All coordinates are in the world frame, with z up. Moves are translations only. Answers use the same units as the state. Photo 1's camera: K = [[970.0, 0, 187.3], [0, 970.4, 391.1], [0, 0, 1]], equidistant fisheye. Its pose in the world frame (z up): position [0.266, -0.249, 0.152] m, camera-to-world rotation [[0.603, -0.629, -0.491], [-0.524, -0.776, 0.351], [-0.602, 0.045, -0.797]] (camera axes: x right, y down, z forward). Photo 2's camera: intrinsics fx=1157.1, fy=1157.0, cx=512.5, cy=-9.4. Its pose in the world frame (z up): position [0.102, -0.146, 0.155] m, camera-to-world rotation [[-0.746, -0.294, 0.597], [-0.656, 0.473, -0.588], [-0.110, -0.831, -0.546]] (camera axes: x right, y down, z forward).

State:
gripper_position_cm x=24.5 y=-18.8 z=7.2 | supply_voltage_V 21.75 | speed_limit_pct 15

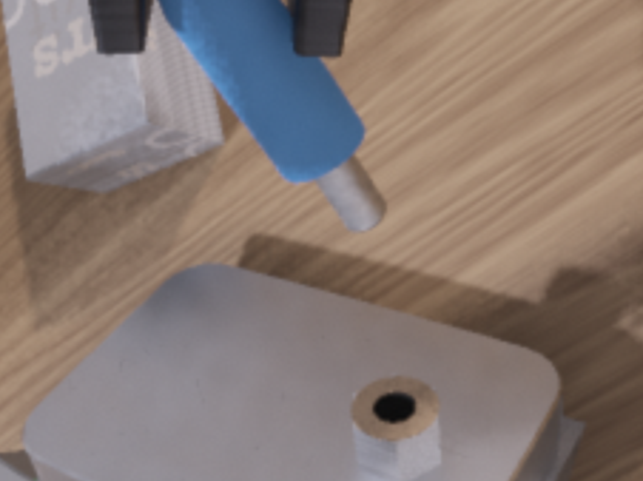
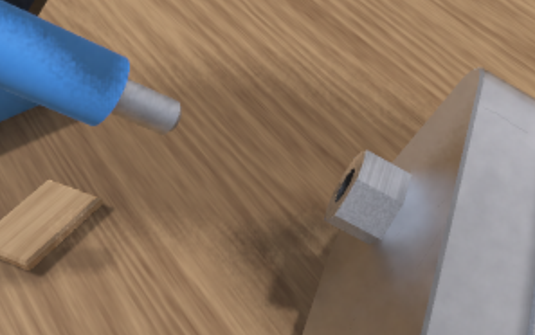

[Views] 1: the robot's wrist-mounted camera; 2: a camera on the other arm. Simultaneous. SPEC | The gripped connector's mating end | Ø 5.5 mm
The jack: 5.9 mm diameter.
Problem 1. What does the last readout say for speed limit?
15%

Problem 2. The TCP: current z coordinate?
7.2

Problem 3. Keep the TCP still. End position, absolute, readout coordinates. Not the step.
x=24.5 y=-18.8 z=7.2
